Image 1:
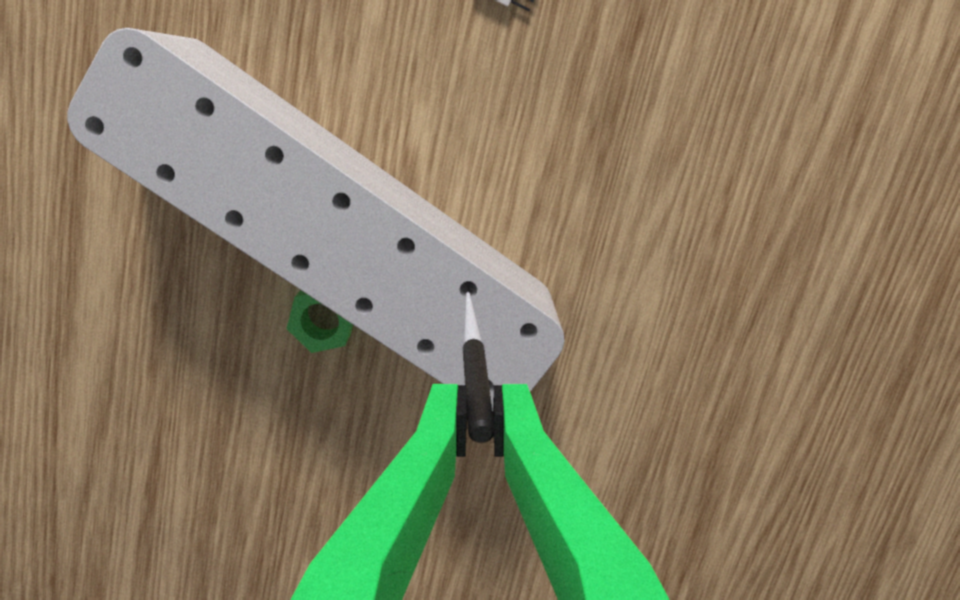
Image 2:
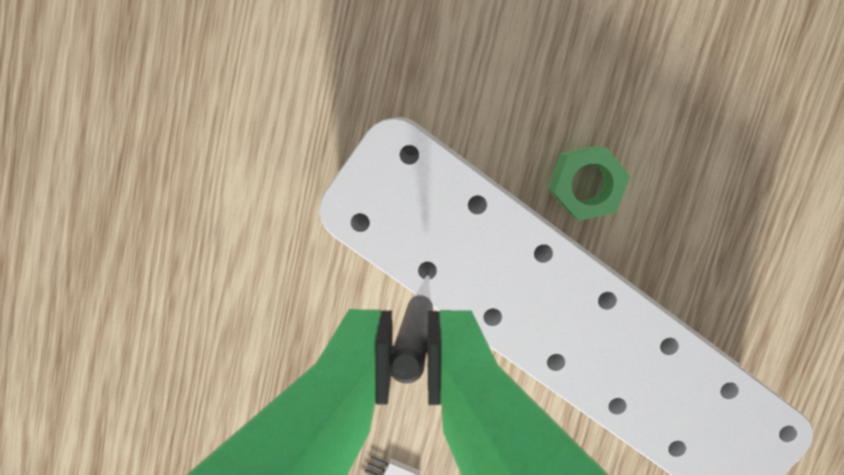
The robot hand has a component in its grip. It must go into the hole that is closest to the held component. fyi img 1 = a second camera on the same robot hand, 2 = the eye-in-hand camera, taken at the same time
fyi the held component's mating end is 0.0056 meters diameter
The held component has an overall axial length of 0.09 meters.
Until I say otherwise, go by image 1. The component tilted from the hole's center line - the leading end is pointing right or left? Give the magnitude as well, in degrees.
3.3° left

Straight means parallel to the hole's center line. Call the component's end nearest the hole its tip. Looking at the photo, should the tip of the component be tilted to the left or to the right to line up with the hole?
To the right.

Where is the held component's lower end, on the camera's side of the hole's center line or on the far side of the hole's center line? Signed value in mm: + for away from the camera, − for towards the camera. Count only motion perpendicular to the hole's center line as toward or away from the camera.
0
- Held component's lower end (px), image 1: [468, 293]
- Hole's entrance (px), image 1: [468, 289]
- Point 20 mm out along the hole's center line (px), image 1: [467, 305]
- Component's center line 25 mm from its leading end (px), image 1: [470, 322]
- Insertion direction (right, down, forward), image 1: [0.00, -0.28, 0.96]
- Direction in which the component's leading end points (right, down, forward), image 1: [-0.05, -0.38, 0.93]
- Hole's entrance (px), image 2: [427, 270]
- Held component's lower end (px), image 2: [427, 277]
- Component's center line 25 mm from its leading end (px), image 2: [424, 292]
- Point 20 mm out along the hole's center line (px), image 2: [428, 287]
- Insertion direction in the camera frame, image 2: [0.01, -0.20, 0.98]
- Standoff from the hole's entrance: 7 mm
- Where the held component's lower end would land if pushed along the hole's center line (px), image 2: [427, 271]
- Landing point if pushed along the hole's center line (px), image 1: [468, 288]

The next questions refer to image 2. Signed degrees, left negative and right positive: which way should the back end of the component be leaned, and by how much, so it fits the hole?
+2.9°

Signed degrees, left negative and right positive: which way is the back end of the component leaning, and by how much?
-2.9°
